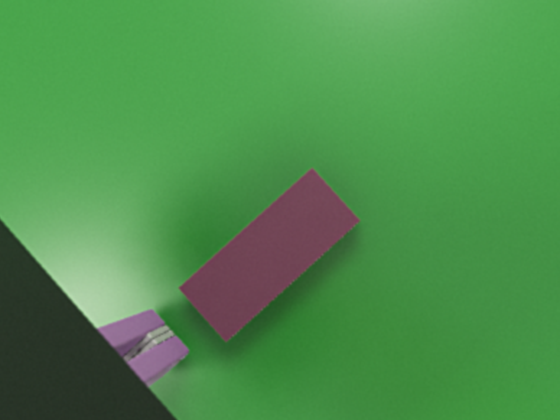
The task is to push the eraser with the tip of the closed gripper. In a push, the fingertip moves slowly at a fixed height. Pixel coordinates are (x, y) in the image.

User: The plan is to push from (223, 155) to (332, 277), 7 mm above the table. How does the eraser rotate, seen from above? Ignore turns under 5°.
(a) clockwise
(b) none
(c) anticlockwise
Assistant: a
